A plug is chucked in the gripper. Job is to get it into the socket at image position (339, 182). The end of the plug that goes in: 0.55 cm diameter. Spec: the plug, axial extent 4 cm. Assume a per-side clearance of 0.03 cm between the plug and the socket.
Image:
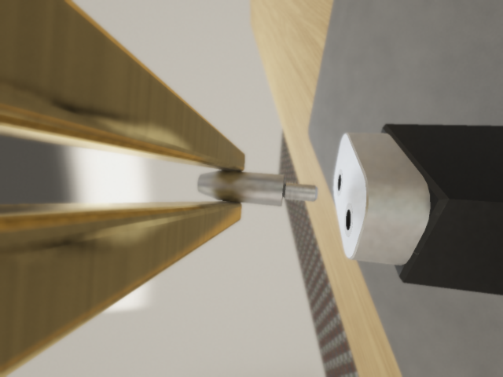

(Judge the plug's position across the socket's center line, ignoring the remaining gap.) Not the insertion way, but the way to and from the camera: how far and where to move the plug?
7.1 mm farther from the camera

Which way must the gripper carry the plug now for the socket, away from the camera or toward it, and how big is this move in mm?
Away from the camera, 7.1 mm.

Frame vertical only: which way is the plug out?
Toward the bottom

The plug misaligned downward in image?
Yes
